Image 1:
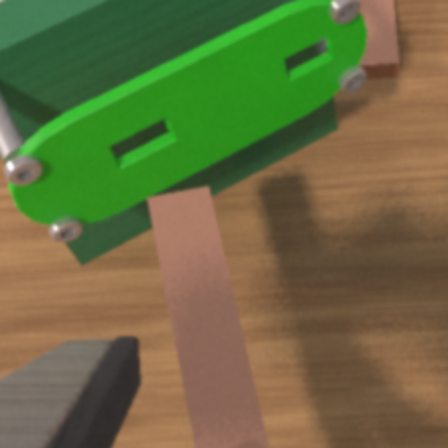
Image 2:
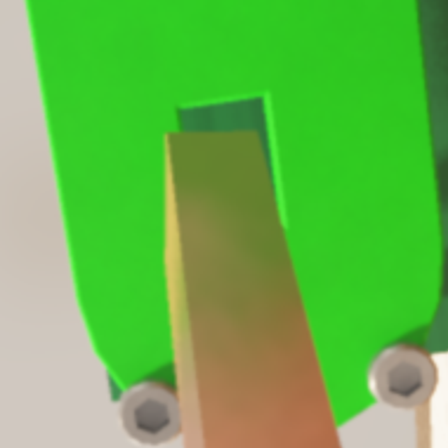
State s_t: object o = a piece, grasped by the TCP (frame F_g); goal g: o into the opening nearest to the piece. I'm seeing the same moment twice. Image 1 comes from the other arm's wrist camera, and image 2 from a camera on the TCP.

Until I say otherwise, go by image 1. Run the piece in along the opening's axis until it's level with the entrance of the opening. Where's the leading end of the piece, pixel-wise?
(141, 135)

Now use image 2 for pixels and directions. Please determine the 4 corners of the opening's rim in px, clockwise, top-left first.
(180, 109), (265, 96), (282, 226), (199, 238)

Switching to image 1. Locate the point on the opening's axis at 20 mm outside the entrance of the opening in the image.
(185, 216)

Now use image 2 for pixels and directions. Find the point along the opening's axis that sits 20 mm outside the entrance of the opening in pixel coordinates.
(243, 202)

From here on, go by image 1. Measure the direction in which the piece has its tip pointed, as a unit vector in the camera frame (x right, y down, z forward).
[-0.27, -0.82, 0.50]

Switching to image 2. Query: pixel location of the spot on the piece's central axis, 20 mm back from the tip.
(230, 314)

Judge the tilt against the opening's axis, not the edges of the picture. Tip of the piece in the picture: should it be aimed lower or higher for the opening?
lower

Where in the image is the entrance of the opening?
(231, 168)

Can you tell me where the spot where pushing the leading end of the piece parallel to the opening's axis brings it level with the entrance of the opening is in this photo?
(203, 167)

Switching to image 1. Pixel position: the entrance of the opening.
(143, 143)

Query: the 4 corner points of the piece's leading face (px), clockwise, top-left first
(147, 196), (208, 185), (210, 204), (151, 216)

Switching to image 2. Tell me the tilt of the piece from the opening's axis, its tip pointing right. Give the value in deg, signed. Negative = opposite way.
-2

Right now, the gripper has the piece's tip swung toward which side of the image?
Left

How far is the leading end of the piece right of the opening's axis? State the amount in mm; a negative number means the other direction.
-2.6

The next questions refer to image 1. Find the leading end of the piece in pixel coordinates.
(179, 201)

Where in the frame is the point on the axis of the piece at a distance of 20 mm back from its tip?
(198, 292)

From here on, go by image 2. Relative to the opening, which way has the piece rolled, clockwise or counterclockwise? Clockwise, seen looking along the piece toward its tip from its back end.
clockwise

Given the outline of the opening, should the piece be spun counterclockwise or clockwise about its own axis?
counterclockwise

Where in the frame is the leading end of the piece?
(210, 197)

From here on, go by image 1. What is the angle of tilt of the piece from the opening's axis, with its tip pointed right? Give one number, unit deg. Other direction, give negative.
+15

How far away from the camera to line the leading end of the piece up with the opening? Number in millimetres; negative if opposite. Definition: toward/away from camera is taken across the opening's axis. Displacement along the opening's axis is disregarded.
+2.6

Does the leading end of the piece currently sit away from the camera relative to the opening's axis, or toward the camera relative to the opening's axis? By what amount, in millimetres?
toward, 2.6 mm
